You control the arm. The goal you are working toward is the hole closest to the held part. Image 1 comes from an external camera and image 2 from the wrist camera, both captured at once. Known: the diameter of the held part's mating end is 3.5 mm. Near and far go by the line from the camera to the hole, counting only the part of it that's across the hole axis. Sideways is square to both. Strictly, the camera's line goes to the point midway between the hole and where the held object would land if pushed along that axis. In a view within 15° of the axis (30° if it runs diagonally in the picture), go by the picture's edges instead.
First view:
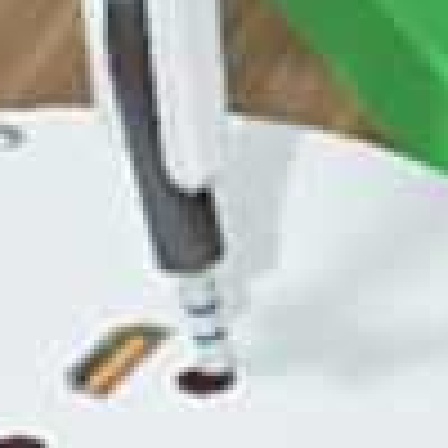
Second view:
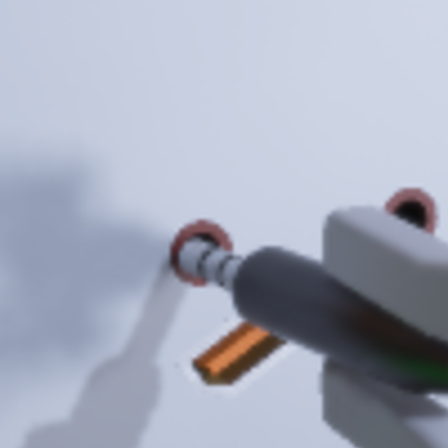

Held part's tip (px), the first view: [217, 367]
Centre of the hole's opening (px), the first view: [205, 381]
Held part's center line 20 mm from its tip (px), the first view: [178, 205]
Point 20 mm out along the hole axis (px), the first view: [197, 214]
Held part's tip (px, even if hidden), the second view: [191, 255]
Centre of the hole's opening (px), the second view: [201, 253]
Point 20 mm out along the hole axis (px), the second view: [283, 288]
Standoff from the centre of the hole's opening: 1.2 mm
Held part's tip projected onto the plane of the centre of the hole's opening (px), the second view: [187, 254]
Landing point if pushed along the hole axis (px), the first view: [217, 377]
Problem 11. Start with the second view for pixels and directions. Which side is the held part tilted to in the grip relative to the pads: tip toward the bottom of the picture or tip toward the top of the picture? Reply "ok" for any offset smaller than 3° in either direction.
ok
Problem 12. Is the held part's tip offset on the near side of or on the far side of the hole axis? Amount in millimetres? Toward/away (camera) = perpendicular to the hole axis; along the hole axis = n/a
1.3 mm to the near side
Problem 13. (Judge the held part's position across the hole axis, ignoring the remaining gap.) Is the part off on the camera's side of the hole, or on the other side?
the camera's side
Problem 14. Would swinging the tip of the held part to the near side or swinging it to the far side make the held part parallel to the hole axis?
Far side
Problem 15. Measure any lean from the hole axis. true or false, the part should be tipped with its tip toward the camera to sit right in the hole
false
